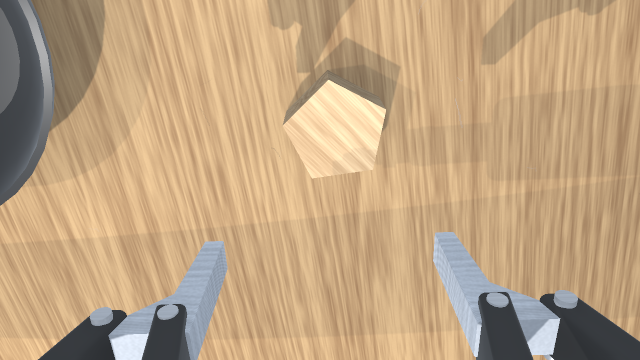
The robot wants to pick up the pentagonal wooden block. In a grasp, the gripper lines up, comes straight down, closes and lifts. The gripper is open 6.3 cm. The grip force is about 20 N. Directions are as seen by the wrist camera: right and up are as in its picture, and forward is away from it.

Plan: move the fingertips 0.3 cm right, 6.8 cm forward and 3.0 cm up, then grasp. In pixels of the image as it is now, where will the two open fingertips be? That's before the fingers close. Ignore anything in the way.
[264, 165] and [402, 159]

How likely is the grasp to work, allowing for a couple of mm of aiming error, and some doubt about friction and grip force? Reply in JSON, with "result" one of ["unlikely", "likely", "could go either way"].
{"result": "likely"}

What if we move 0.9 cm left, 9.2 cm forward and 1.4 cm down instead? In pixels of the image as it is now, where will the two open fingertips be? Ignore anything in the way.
[246, 251] and [370, 246]

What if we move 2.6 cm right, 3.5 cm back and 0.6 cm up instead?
[306, 253] and [590, 242]

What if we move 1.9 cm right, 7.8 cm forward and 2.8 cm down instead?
[299, 286] and [431, 281]

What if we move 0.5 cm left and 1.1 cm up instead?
[209, 220] and [418, 211]
